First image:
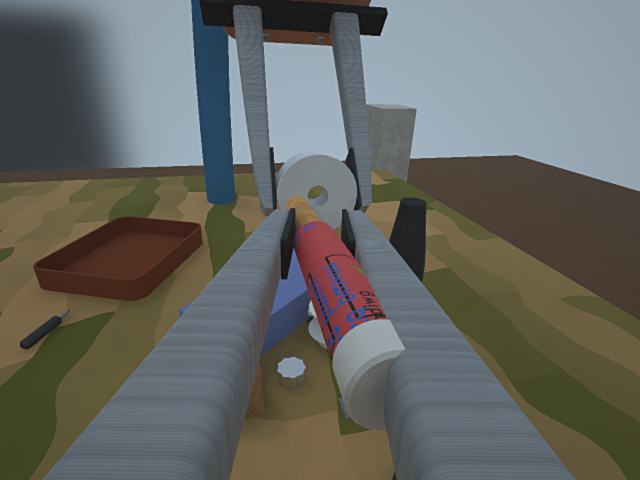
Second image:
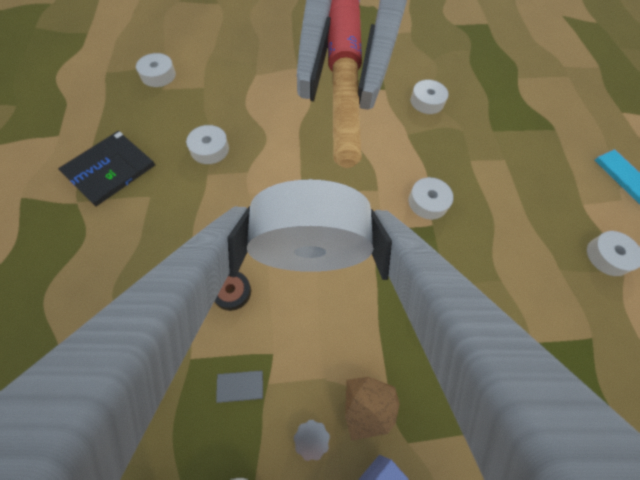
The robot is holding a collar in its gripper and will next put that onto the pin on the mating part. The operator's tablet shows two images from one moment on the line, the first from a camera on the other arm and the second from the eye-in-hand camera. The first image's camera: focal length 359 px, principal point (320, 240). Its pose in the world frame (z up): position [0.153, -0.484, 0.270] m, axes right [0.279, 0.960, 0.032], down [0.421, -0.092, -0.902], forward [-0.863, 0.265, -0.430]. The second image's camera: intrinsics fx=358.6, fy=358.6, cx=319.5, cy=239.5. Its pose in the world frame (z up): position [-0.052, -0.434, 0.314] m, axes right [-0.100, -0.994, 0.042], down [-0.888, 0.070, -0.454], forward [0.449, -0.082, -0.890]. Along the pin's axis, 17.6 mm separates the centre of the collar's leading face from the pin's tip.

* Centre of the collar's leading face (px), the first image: (317, 196)
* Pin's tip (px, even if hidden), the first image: (296, 206)
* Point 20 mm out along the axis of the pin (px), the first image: (291, 195)
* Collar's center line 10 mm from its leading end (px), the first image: (314, 190)
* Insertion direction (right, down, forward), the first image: [0.18, 0.33, -0.93]
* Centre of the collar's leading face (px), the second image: (310, 211)
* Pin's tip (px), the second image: (347, 163)
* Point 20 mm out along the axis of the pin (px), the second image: (348, 219)
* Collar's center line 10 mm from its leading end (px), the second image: (310, 241)
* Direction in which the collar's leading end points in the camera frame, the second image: [0.00, -0.92, 0.39]
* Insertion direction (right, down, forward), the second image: [0.01, -0.94, 0.35]
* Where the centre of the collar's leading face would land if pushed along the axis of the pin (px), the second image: (311, 162)
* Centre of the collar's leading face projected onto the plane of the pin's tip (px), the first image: (325, 205)
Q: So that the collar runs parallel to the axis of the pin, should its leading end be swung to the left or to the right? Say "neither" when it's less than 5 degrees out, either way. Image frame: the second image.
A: neither
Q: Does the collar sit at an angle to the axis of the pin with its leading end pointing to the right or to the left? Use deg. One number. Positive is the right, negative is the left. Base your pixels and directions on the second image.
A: -1
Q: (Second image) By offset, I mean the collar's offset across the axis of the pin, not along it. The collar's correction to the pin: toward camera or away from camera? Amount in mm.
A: Away from camera, 0.7 mm.
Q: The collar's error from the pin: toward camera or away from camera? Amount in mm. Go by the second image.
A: Toward camera, 0.7 mm.
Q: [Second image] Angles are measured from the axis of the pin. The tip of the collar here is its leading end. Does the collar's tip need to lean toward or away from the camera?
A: It needs to lean toward the camera.
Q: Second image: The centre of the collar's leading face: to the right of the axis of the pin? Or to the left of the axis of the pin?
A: Left
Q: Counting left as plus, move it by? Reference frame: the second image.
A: -11.9 mm
